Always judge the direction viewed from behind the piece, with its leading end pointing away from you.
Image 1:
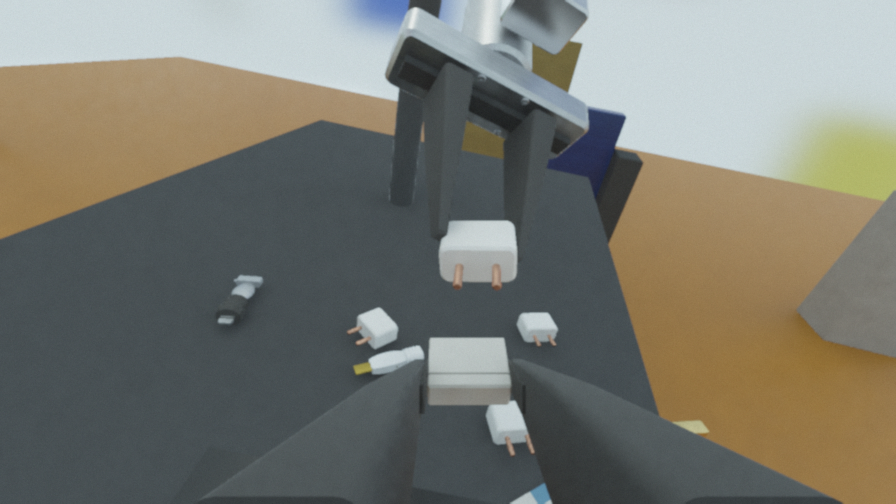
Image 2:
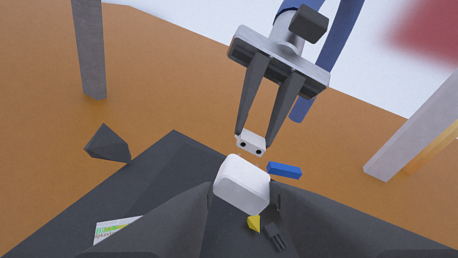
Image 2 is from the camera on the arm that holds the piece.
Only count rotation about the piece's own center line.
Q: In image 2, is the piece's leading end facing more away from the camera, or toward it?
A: away

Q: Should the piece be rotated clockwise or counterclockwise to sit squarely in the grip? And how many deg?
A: 30° counterclockwise
